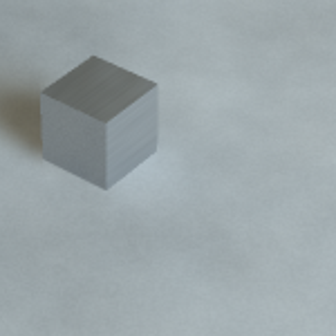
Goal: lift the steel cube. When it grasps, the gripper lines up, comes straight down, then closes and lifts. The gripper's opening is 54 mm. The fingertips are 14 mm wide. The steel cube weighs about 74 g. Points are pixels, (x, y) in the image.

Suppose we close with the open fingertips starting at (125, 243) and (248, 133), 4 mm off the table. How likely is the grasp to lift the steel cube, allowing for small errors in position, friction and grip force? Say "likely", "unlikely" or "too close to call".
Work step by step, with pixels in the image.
Way in: clear.
Between the pads: nothing. They close 11 mm to the side of it.
Answer: unlikely
